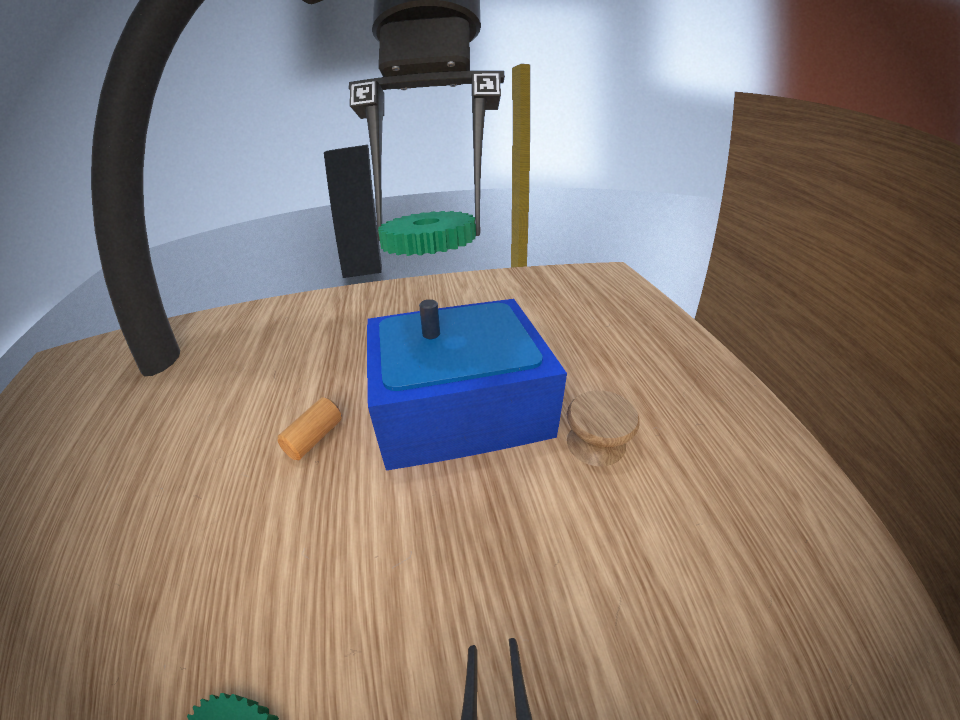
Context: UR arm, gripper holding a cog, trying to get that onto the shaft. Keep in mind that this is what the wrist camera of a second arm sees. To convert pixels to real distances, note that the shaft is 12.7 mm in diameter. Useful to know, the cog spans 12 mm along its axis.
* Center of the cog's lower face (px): (428, 240)
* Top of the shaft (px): (428, 302)
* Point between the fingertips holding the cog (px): (428, 237)
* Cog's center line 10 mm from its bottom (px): (426, 224)
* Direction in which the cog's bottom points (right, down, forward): [0.05, 0.83, 0.56]
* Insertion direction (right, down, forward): [0.02, 0.81, 0.58]
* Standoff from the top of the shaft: 44 mm
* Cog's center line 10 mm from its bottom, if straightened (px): (427, 224)
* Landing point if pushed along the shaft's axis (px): (433, 302)
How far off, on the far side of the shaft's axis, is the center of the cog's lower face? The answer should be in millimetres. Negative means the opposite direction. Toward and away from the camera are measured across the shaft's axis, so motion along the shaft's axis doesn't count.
-1
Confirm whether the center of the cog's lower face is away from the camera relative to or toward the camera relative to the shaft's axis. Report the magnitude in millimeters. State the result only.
Toward, 1 mm
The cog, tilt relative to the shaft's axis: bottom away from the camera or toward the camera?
Toward
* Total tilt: 2 degrees
